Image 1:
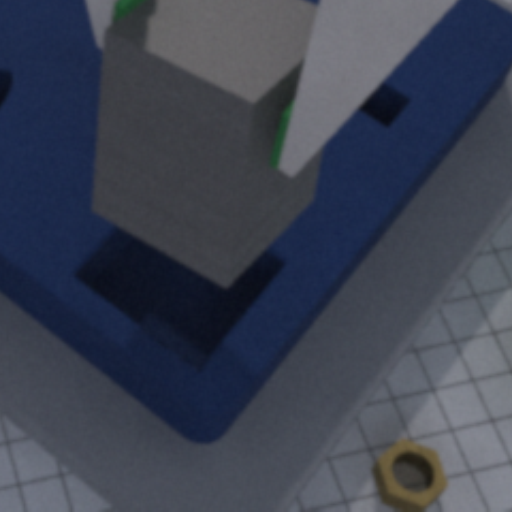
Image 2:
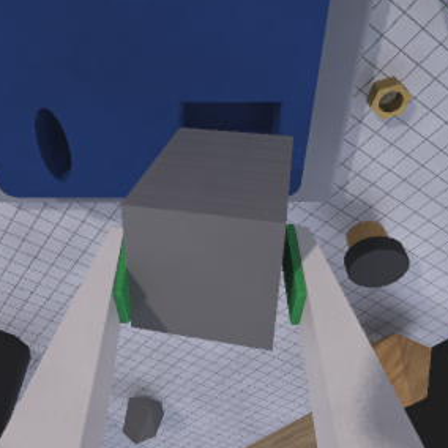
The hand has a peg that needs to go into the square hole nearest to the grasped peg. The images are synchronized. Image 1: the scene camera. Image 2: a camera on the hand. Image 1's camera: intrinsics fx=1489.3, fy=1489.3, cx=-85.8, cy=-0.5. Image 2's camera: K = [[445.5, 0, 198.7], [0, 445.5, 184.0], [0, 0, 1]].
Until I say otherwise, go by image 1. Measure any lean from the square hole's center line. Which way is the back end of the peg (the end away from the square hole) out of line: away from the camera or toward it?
Away from the camera
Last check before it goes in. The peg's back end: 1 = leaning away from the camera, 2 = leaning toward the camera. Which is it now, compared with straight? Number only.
1
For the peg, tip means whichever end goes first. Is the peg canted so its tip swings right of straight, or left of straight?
Right
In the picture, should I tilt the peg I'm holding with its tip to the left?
Yes
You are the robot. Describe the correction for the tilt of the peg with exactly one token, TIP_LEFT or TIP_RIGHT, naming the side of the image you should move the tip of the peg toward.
TIP_LEFT
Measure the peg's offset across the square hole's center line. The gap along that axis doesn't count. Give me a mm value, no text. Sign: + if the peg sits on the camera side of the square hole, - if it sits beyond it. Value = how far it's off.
-3
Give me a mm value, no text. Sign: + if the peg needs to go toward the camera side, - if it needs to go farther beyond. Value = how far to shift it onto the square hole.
3
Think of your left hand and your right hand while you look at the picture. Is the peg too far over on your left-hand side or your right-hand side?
It's too far over on the right-hand side.
